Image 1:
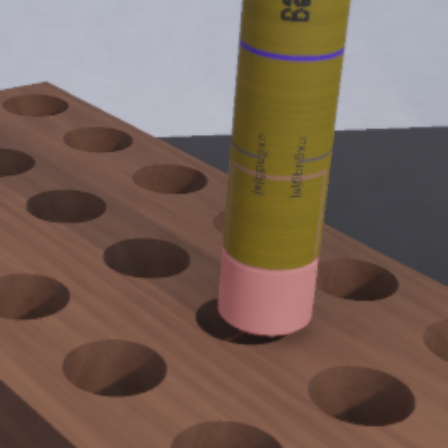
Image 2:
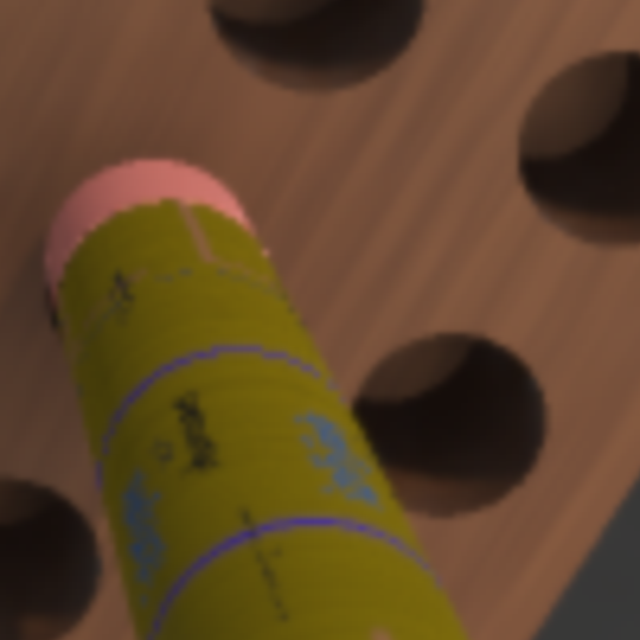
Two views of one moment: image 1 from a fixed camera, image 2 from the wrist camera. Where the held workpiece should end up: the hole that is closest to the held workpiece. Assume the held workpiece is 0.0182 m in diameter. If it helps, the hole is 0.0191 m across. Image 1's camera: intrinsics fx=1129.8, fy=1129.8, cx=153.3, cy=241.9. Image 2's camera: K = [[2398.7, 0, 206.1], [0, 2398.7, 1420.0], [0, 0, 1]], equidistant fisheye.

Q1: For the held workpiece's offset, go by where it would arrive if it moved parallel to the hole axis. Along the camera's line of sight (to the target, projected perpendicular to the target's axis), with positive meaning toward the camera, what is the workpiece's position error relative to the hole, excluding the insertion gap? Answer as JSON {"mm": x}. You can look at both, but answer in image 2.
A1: {"mm": 3.9}
